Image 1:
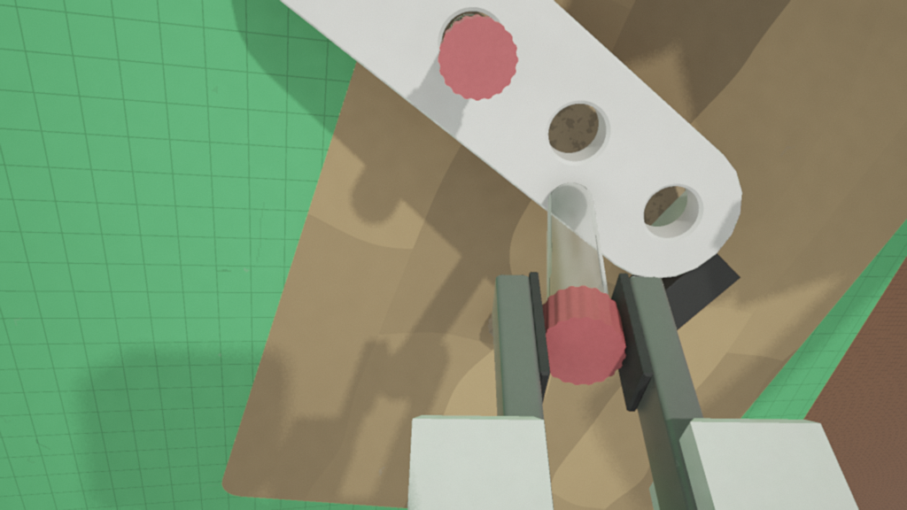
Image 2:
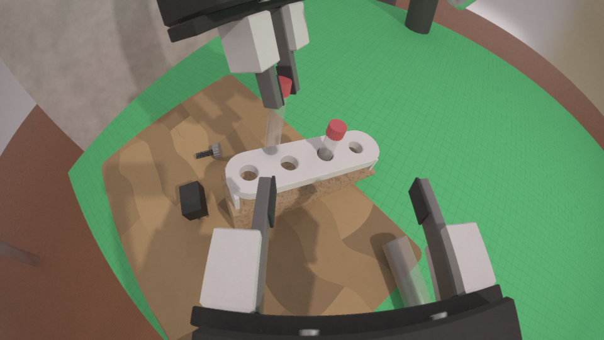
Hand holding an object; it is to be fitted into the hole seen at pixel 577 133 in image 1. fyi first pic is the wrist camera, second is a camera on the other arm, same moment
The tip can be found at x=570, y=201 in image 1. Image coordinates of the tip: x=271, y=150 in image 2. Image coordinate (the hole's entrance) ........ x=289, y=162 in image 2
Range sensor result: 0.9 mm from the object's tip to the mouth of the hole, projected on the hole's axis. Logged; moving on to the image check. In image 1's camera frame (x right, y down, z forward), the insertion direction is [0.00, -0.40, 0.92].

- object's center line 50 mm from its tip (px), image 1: x=580, y=345
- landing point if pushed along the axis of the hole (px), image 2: x=271, y=151
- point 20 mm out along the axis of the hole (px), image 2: x=295, y=142
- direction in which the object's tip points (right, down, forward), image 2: [-0.18, 0.70, 0.69]
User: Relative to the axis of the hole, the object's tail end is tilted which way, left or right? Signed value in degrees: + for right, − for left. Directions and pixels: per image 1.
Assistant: -8
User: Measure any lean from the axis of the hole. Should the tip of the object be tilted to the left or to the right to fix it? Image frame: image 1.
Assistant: The tip should be tilted to the left.
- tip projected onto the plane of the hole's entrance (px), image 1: x=569, y=200
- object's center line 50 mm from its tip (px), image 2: x=280, y=82
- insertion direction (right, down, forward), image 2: [-0.21, 0.57, 0.80]
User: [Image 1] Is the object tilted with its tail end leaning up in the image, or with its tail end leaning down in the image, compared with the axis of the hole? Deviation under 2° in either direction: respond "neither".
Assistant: down
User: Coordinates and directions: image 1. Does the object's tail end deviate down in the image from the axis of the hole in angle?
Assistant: yes
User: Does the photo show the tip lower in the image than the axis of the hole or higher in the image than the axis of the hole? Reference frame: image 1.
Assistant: lower
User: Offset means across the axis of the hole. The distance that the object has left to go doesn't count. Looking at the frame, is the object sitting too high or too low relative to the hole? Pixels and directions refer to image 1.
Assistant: Too low
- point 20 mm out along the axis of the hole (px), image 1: x=599, y=158
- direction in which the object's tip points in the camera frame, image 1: [0.13, -0.49, 0.86]
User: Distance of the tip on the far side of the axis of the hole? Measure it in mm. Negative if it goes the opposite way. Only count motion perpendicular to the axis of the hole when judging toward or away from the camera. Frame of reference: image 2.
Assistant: 6
